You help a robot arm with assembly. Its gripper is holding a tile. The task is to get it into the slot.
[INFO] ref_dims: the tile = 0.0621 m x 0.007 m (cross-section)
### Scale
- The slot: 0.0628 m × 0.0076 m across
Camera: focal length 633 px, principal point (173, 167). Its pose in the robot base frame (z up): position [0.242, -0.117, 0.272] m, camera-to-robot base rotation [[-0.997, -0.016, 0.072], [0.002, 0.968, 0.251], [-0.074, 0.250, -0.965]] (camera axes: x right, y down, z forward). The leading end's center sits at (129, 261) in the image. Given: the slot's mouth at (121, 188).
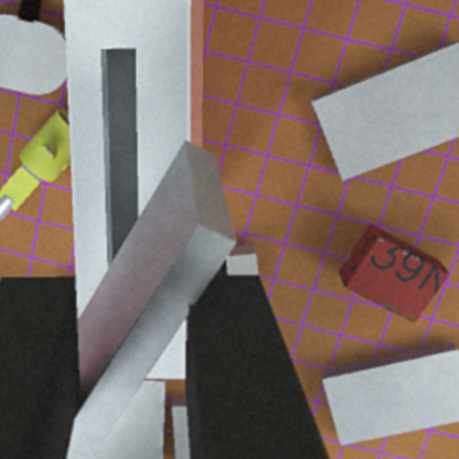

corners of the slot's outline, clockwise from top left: (100, 48), (135, 48), (140, 313), (108, 313)
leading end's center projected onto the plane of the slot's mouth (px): (131, 248)
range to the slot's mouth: 14.5 cm
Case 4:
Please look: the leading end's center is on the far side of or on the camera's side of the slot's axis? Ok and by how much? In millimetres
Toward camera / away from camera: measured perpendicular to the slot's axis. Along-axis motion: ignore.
14 mm to the far side
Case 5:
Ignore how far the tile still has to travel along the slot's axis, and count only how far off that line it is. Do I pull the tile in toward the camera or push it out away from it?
Pull it in toward the camera, 14 mm.
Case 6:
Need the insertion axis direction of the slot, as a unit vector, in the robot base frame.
[0.09, 0.00, -1.00]
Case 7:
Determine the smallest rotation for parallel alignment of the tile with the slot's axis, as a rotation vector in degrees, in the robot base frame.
[8, 1, 1]
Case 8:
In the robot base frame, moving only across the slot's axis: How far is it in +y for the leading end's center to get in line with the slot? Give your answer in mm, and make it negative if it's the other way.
-15
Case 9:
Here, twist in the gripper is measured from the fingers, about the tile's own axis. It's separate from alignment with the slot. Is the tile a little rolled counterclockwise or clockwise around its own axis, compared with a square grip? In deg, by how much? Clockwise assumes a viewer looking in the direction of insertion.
29° clockwise
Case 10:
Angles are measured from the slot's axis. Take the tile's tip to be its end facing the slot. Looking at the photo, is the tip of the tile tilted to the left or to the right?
To the left.
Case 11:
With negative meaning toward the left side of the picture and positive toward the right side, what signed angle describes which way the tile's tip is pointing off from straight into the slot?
-3°
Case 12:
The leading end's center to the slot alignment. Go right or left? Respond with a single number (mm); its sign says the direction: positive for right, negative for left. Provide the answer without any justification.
-5
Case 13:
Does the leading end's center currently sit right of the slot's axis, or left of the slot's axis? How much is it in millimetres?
5 mm right
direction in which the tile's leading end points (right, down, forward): [-0.04, -0.39, 0.92]
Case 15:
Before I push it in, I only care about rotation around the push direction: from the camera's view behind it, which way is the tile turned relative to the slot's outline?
Clockwise
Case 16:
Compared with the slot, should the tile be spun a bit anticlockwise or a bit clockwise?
anticlockwise
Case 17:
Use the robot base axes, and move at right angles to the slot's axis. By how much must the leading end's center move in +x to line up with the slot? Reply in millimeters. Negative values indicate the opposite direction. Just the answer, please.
2
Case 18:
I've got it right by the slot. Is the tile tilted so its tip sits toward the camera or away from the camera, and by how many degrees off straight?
Tip toward the camera, 8°
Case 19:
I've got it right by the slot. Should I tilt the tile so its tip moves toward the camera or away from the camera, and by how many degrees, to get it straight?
Tip away from the camera, 8°
